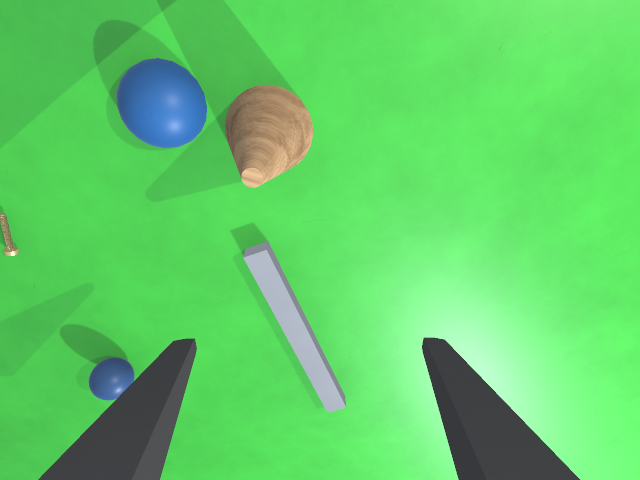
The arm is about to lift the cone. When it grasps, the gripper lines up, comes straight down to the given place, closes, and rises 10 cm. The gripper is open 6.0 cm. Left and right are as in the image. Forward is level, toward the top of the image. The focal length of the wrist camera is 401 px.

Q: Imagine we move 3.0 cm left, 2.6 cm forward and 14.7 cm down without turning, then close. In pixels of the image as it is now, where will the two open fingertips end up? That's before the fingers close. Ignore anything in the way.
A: [201, 120] and [309, 121]

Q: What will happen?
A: The fingers miss it, and close on air.
